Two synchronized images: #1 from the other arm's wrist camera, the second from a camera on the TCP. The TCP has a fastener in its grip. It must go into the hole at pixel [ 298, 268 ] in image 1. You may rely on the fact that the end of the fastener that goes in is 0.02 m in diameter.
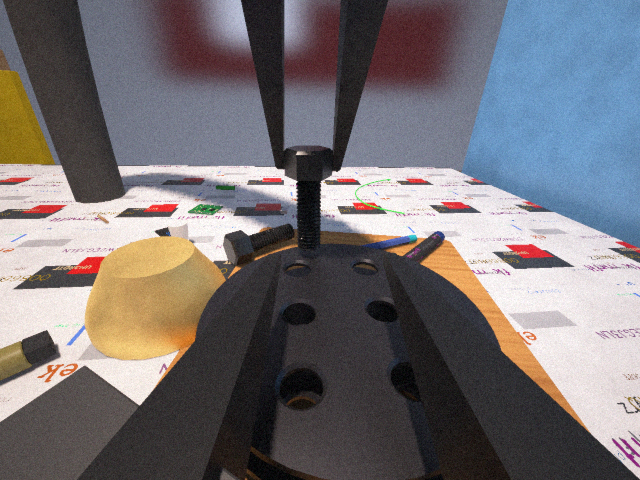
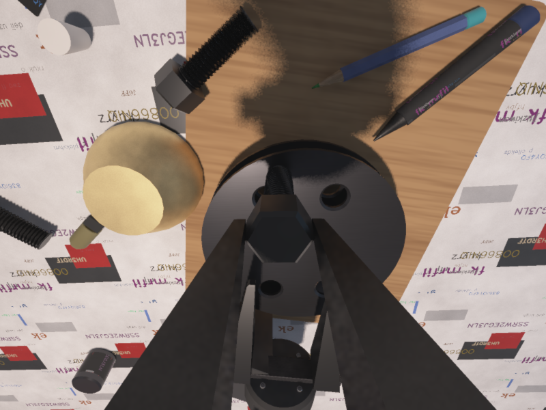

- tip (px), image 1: (309, 246)
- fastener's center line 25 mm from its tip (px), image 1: (308, 219)
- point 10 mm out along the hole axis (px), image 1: (298, 257)
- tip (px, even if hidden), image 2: (278, 177)
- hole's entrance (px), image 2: (267, 199)
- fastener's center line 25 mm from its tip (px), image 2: (279, 191)
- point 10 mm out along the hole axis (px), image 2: (267, 205)
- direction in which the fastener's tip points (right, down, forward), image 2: [0.04, -0.47, 0.88]
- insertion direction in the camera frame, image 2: [0.02, -0.48, 0.88]
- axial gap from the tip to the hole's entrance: 8 mm
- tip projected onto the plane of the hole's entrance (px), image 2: (278, 173)
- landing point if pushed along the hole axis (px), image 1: (308, 253)

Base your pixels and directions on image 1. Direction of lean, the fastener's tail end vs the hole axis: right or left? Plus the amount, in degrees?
1 degree left

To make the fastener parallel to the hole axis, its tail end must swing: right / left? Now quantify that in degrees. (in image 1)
1 degree right

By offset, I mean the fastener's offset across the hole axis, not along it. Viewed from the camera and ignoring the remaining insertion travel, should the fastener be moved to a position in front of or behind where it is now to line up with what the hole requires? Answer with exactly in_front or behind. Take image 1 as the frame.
in_front

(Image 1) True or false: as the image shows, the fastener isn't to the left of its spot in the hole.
True

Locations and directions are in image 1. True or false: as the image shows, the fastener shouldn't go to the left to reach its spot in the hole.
False

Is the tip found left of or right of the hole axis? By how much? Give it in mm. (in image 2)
9 mm right

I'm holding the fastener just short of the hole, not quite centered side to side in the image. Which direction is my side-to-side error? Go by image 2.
Rightward.
